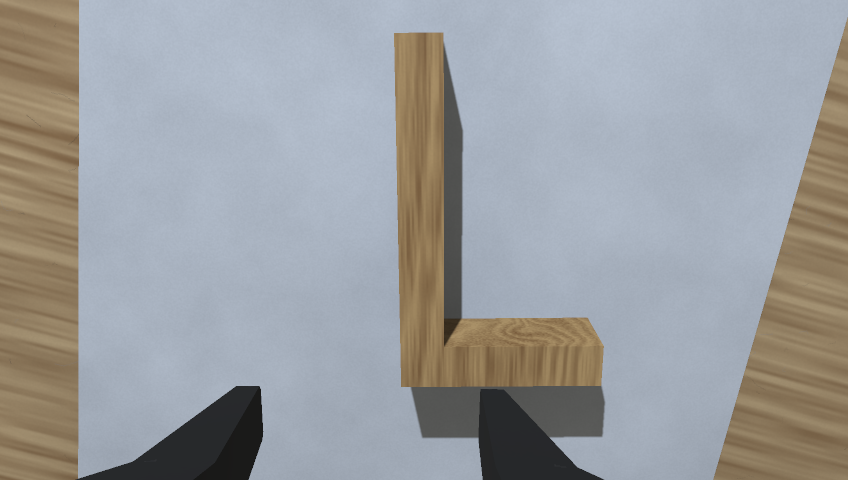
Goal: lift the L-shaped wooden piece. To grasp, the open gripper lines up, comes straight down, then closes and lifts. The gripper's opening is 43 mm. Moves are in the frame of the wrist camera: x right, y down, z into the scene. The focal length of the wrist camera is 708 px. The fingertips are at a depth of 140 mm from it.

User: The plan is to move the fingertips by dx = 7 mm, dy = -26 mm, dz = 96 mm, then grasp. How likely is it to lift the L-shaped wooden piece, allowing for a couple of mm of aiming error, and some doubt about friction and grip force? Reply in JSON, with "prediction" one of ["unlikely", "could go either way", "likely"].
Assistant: {"prediction": "could go either way"}

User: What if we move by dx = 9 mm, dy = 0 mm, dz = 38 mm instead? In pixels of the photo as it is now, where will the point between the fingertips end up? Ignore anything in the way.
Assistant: (418, 375)

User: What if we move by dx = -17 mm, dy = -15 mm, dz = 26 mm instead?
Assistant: (307, 321)
